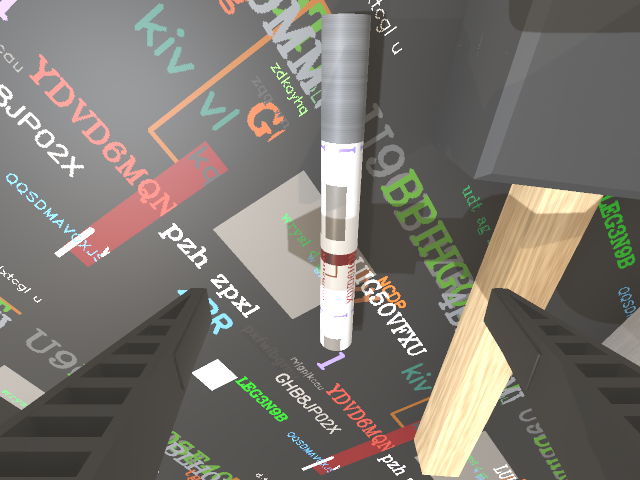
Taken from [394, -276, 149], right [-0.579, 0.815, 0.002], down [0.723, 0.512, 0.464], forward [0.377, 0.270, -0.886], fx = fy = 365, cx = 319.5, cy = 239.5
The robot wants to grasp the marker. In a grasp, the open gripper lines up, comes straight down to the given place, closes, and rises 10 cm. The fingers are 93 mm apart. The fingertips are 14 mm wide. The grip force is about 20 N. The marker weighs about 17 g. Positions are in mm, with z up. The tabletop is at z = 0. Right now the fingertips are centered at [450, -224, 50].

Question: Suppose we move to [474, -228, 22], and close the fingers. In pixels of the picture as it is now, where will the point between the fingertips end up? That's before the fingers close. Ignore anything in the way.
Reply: [301, 294]

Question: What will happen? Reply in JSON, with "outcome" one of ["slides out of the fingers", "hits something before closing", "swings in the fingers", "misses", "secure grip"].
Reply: {"outcome": "misses"}

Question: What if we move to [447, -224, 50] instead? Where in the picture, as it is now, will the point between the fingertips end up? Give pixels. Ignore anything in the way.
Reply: [354, 298]

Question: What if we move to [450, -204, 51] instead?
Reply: [393, 331]

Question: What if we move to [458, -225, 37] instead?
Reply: [329, 296]

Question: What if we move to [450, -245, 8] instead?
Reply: [301, 219]

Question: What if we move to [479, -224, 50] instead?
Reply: [300, 356]
